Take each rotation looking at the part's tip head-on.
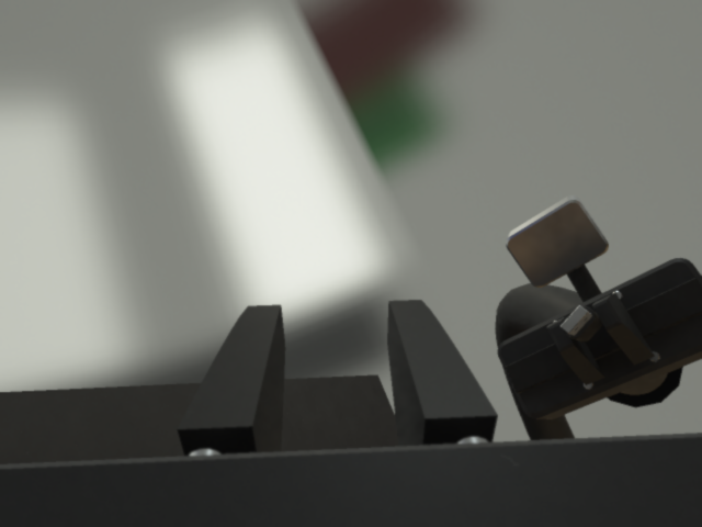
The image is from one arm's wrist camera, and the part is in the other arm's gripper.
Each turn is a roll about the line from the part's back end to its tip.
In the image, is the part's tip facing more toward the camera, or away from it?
Toward
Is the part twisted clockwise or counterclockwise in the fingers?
Counterclockwise
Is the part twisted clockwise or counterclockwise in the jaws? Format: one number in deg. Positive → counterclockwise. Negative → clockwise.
21.9
